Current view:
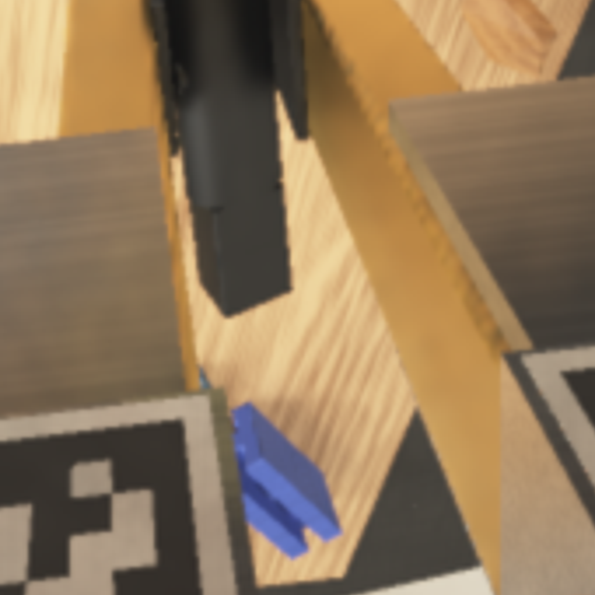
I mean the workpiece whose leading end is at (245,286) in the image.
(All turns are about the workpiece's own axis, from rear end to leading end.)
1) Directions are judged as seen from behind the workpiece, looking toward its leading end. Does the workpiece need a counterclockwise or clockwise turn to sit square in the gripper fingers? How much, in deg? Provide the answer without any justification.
Clockwise, 20°
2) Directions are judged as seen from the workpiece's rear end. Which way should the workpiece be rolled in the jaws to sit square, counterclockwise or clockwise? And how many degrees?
Clockwise, 20°
